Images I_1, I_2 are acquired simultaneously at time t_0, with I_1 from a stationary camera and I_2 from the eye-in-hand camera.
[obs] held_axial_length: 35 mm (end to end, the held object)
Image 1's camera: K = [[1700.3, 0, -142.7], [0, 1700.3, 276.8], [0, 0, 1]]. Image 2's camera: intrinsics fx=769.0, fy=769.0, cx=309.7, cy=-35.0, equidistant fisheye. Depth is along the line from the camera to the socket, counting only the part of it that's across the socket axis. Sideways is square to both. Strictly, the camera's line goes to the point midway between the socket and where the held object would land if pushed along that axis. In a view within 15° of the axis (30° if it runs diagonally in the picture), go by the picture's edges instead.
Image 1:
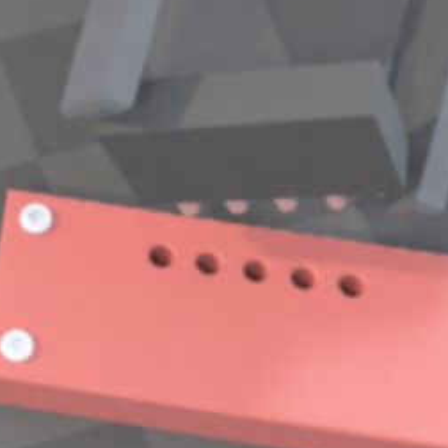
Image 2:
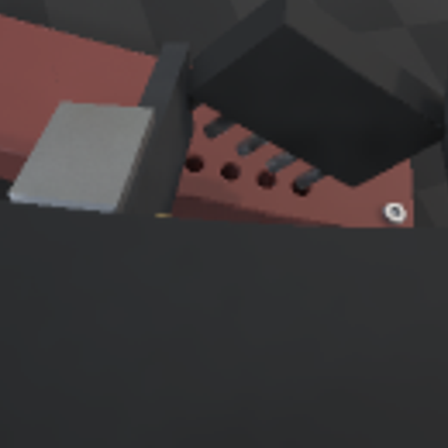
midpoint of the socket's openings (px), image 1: (256, 269)
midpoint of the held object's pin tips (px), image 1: (287, 202)
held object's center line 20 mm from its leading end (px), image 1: (256, 145)
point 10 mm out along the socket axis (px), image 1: (268, 244)
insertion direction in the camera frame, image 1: [0.02, 0.41, 0.91]
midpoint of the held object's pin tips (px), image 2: (241, 149)
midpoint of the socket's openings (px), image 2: (230, 171)
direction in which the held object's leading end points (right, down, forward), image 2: [-0.70, 0.54, 0.47]
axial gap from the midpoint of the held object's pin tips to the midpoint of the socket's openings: 1.62 cm
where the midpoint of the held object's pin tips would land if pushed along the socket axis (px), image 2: (221, 188)
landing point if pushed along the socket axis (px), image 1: (267, 245)
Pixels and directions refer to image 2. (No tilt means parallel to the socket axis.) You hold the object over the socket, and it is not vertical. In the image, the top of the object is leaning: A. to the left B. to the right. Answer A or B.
B
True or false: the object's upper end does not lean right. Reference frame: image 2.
false
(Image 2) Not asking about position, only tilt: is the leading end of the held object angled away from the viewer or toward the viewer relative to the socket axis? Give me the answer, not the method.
toward
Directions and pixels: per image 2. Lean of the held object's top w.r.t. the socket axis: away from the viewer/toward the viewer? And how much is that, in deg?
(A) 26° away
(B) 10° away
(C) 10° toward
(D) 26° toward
B
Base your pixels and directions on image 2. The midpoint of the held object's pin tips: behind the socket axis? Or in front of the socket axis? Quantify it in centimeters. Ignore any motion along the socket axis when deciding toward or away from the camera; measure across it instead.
in front, 0.50 cm
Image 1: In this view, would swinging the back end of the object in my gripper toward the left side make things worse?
Yes
